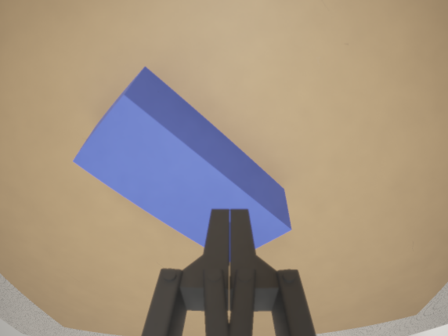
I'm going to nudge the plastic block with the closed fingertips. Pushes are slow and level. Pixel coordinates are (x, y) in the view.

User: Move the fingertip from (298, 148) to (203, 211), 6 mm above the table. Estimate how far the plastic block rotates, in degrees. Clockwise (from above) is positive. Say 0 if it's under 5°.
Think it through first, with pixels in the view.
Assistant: In the view, it goes mostly left.
The center of mass is at (191, 177). Projected to the push's height, it's at (193, 163).
The push's line passes below the center of mass.
Pushing left, below the center of mass, turns it clockwise.
Answer: 56
